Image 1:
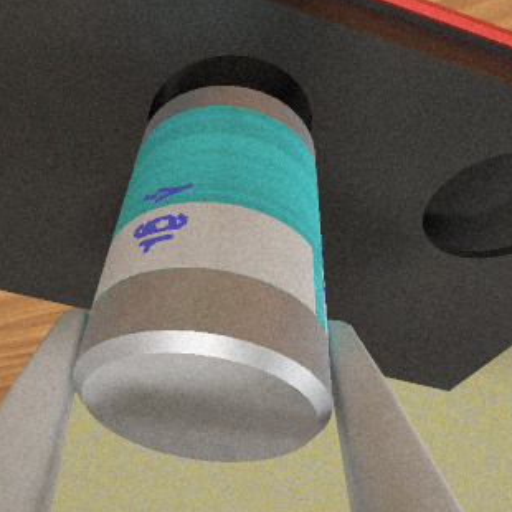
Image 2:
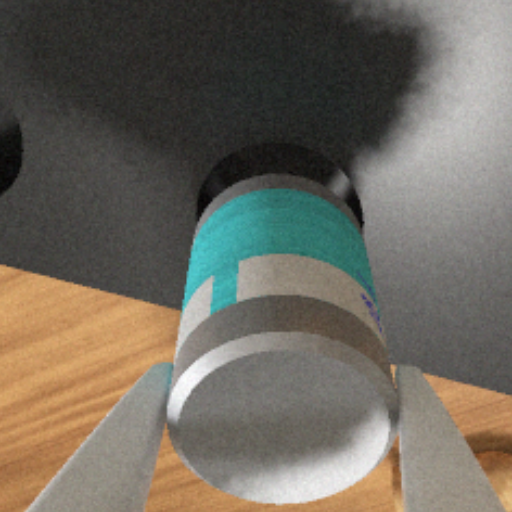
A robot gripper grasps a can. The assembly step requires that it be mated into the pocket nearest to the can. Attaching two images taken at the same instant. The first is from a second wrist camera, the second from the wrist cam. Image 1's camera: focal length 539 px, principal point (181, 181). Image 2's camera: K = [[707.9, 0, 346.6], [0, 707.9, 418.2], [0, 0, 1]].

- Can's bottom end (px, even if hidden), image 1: (227, 153)
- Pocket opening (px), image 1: (228, 128)
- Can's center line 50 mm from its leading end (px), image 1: (205, 344)
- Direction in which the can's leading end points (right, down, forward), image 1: [0.13, -0.68, 0.72]
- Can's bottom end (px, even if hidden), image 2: (279, 252)
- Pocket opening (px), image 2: (280, 224)
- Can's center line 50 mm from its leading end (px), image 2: (283, 389)
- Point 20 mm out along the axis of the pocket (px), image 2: (273, 269)
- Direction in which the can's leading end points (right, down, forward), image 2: [-0.08, -0.67, 0.74]
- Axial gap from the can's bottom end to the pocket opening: 11.2 mm
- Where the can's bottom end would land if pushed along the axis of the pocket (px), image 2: (283, 228)
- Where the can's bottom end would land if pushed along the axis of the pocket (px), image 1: (226, 125)

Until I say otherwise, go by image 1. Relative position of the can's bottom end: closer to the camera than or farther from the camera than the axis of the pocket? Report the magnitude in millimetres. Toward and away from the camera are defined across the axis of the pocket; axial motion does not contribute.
Closer, 1.1 mm

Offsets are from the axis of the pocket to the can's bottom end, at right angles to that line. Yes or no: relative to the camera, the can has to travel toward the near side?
No

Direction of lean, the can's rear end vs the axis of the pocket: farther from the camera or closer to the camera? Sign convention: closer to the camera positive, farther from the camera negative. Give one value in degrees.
-1

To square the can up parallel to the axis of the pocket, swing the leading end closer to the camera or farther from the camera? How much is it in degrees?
Farther, 1°

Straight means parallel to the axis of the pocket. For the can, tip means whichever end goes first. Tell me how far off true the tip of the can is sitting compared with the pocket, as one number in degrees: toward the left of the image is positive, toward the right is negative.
-5°

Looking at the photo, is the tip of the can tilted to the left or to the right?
To the right.

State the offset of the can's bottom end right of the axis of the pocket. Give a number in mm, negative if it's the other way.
-0.6
